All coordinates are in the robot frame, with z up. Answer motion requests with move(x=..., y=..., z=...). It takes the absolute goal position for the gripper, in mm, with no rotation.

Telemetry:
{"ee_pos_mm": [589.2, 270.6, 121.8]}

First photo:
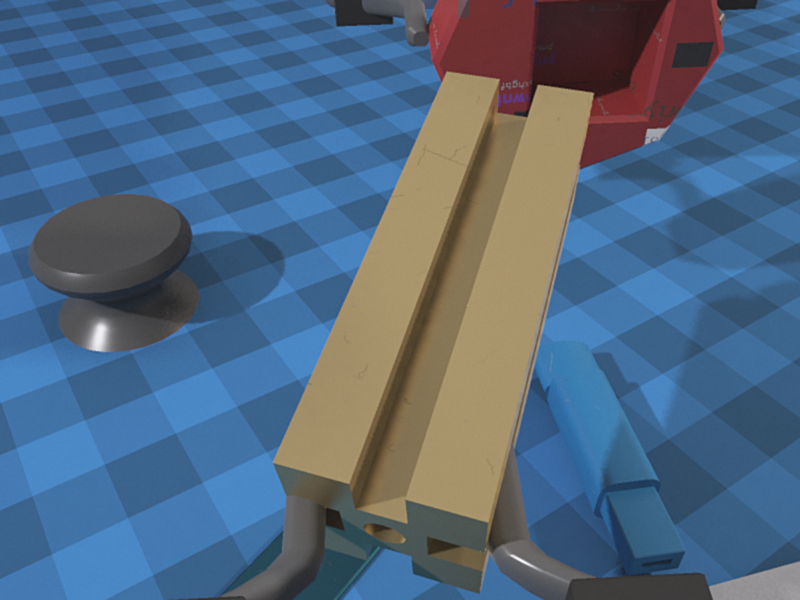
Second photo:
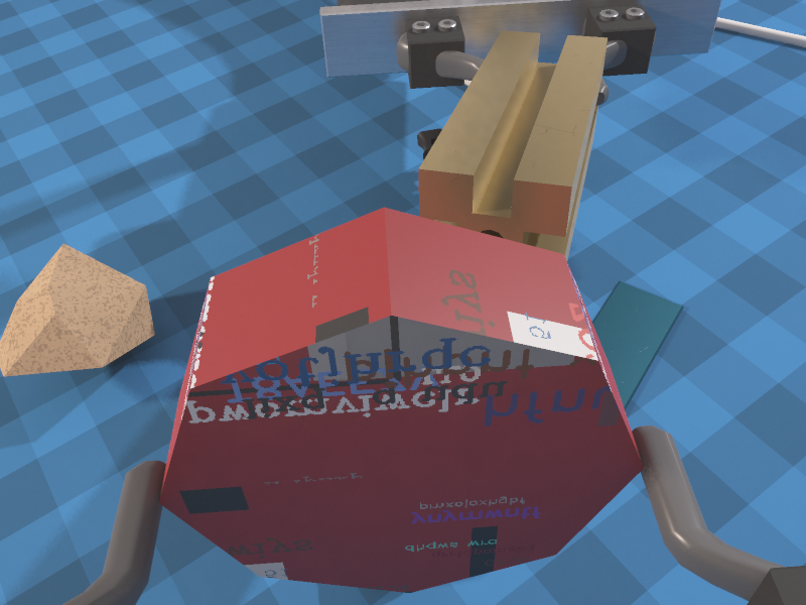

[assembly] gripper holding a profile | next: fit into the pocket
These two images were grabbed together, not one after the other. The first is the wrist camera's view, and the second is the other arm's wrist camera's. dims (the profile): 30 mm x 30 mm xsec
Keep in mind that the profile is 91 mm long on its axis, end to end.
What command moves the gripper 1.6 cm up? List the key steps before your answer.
Now at [589.2, 270.6, 121.8]
Move by [0.0, 0.0, 16.0]
x: 589.2 + 0.0 = 589.2
y: 270.6 + 0.0 = 270.6
z: 121.8 + 16.0 = 137.8
Answer: move(x=589.2, y=270.6, z=137.8)
